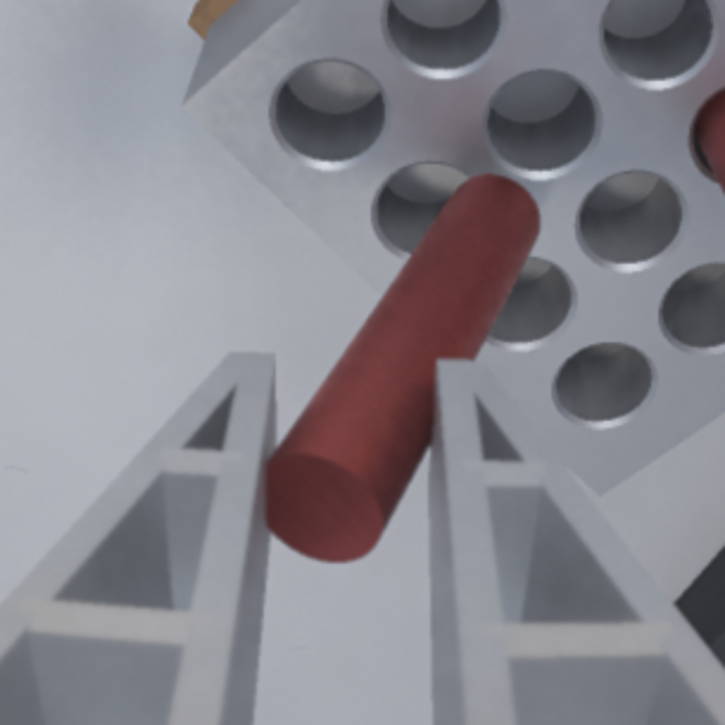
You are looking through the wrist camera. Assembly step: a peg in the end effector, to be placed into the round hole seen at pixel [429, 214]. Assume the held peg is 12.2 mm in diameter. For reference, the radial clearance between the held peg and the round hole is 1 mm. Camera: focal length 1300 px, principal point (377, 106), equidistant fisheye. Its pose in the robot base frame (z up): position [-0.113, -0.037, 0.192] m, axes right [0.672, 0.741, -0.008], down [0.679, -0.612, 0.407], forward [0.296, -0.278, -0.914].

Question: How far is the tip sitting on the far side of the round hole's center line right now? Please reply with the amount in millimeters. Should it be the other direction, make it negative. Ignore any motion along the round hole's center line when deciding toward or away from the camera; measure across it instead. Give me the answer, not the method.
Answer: -2.6

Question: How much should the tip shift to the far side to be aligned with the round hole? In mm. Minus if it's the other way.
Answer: 2.6

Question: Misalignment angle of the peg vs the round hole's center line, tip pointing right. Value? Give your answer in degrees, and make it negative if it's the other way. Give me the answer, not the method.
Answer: 18

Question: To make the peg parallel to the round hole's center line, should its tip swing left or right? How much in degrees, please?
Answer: left, 18 deg

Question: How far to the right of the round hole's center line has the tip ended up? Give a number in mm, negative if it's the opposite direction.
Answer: 8.3

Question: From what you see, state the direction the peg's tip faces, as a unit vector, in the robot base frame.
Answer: [0.24, 0.21, -0.95]

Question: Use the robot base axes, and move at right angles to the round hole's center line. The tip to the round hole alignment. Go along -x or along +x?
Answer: -x

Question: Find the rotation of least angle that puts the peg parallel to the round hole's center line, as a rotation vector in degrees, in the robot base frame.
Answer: [-12, 14, 0]

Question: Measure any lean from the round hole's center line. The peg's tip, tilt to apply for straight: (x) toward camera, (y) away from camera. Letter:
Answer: x
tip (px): (494, 218)
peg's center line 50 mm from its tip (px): (360, 440)
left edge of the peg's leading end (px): (448, 216)
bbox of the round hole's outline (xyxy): [376, 166, 483, 259]
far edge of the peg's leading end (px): (497, 260)
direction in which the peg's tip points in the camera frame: [0.33, -0.35, 0.88]
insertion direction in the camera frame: [0.01, -0.41, 0.91]
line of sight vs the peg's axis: 30 deg
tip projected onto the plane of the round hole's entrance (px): (490, 190)
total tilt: 19 deg
